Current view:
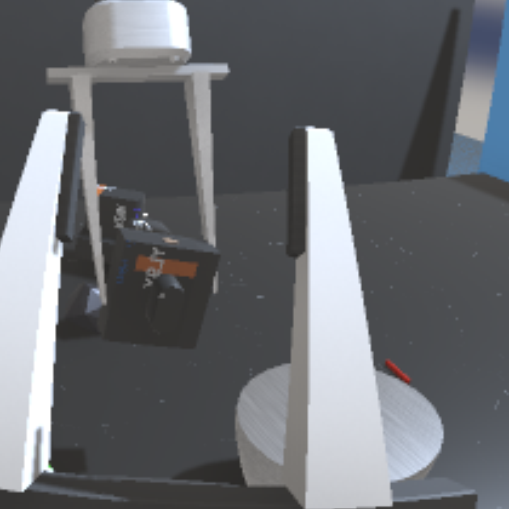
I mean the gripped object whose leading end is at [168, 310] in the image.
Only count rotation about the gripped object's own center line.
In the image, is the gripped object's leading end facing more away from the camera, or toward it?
Toward
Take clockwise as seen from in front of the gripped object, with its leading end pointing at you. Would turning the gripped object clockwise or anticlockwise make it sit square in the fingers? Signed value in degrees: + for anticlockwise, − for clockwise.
+14
